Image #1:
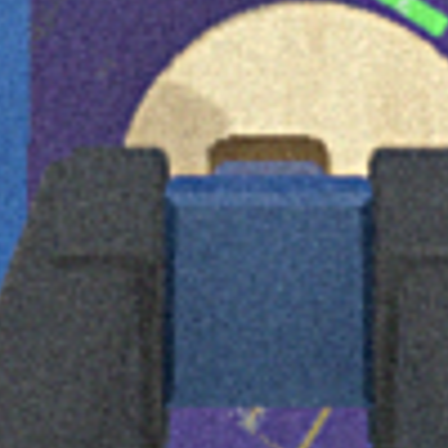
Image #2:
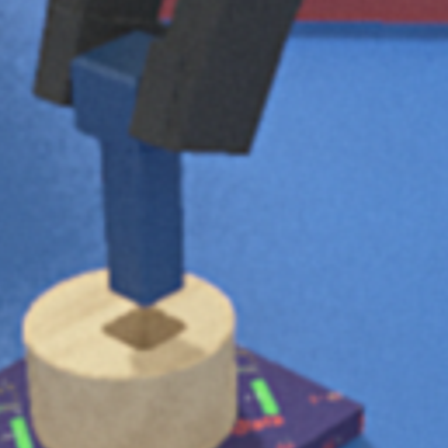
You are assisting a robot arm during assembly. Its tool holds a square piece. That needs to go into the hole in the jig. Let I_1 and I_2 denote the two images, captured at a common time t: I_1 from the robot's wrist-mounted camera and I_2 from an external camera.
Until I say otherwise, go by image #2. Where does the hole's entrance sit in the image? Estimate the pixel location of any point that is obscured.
[144, 327]
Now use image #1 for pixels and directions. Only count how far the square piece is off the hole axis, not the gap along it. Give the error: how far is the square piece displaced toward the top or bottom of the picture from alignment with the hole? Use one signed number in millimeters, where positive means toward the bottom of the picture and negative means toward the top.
+1 mm
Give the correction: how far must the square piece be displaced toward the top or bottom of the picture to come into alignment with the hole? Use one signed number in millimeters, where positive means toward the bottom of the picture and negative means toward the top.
-1 mm
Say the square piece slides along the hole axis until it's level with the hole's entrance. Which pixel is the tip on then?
[268, 209]
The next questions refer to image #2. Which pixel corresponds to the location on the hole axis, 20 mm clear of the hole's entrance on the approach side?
[139, 238]
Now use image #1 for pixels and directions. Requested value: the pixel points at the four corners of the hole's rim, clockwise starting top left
[205, 135], [331, 135], [332, 263], [205, 263]
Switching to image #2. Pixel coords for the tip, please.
[146, 287]
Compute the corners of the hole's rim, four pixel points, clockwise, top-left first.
[95, 329], [145, 301], [193, 325], [144, 353]
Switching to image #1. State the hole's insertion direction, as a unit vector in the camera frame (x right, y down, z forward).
[0.00, 0.10, 1.00]
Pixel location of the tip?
[268, 219]
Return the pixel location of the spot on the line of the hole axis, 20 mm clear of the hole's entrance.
[268, 222]
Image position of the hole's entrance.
[268, 199]
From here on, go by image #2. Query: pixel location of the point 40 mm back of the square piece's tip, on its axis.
[138, 96]
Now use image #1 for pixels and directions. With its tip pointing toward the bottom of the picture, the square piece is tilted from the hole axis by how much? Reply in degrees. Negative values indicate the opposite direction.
-0.5
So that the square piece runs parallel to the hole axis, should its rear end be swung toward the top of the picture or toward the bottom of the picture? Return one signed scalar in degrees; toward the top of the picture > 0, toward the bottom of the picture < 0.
0.5
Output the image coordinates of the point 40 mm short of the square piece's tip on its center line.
[268, 284]
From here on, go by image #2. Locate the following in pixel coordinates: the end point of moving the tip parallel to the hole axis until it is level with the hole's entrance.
[148, 325]
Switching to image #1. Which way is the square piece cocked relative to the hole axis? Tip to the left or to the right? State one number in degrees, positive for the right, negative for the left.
-0.1
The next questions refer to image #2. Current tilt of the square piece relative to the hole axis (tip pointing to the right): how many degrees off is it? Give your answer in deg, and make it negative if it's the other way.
-0.3
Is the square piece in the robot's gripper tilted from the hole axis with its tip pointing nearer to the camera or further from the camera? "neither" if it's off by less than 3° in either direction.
neither
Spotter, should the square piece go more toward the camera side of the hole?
Yes
